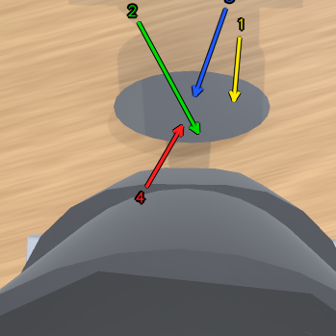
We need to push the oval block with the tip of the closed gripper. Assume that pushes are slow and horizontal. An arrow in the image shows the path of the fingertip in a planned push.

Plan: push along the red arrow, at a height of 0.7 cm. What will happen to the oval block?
It slides along with almost no turn.
